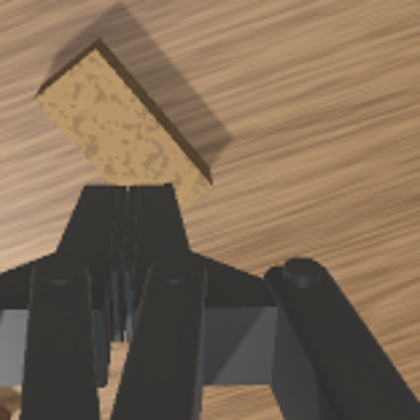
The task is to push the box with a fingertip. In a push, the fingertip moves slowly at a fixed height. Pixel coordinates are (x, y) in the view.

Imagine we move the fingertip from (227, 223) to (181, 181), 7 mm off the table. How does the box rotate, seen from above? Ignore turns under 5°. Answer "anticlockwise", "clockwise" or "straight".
straight
